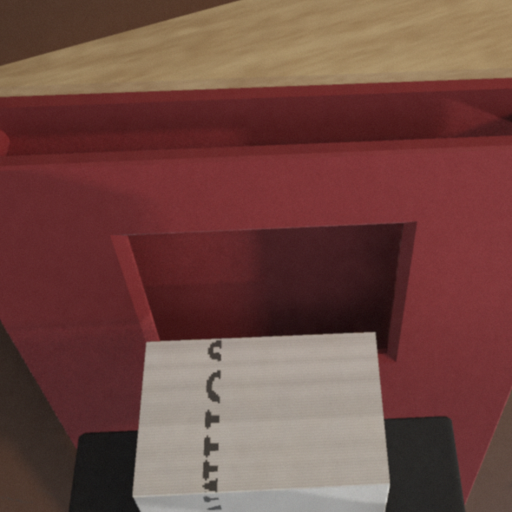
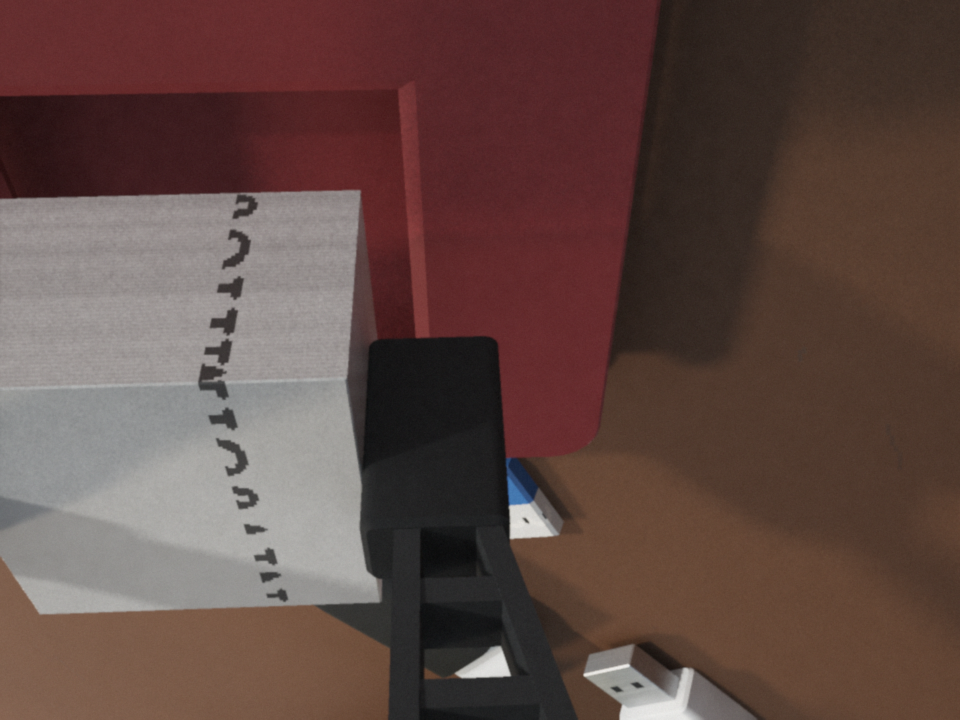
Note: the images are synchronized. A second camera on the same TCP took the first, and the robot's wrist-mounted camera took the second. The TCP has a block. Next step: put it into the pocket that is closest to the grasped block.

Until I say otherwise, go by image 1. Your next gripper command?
It's lined up and straight, so push it straight in.
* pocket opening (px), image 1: (271, 307)
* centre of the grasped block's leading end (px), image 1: (267, 386)
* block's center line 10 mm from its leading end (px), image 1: (267, 454)
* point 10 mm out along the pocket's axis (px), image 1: (273, 368)
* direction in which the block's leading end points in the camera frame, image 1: [-0.05, -0.79, 0.62]
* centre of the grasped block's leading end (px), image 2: (210, 325)
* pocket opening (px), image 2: (223, 261)
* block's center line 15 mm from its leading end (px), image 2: (182, 460)
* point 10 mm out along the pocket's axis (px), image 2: (207, 333)
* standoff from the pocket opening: 0.0116 m
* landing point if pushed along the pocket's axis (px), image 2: (229, 241)
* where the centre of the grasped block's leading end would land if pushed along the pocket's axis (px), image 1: (265, 316)

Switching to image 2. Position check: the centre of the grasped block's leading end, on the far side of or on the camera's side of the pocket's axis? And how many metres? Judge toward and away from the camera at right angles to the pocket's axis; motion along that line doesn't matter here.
0.0028 m to the camera's side

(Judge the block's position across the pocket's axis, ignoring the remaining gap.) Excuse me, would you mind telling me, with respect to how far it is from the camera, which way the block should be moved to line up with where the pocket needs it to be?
Farther from the camera
